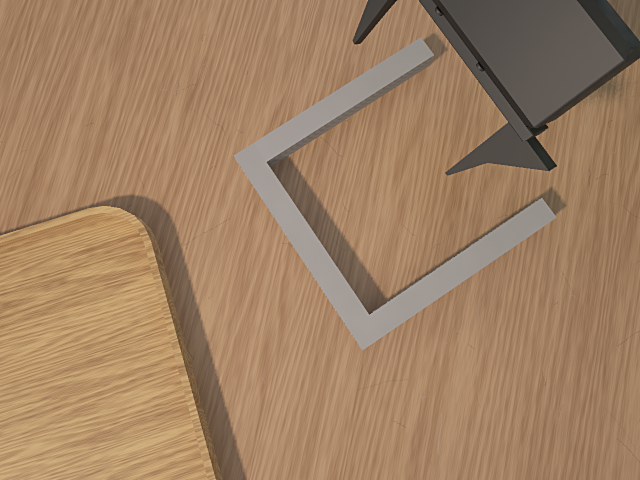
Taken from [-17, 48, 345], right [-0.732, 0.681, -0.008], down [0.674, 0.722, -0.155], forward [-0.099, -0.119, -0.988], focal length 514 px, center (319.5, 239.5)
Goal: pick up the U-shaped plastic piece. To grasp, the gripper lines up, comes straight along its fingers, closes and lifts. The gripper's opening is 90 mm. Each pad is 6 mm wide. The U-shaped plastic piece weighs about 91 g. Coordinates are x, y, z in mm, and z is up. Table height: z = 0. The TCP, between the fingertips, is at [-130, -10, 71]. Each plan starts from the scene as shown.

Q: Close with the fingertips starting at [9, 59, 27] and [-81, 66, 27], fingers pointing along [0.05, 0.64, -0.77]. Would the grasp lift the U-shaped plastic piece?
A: No.

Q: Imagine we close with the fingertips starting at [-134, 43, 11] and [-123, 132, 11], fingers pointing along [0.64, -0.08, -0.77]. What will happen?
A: It's held firmly, and lifts cleanly.

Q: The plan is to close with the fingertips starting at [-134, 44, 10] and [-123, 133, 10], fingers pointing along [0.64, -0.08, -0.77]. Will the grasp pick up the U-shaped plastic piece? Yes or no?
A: Yes

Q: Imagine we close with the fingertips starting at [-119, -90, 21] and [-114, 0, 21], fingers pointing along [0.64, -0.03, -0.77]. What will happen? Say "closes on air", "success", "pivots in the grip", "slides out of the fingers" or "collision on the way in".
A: closes on air

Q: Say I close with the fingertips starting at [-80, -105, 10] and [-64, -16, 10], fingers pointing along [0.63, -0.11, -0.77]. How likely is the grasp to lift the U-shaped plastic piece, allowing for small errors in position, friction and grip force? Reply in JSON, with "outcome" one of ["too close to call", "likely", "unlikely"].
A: {"outcome": "likely"}
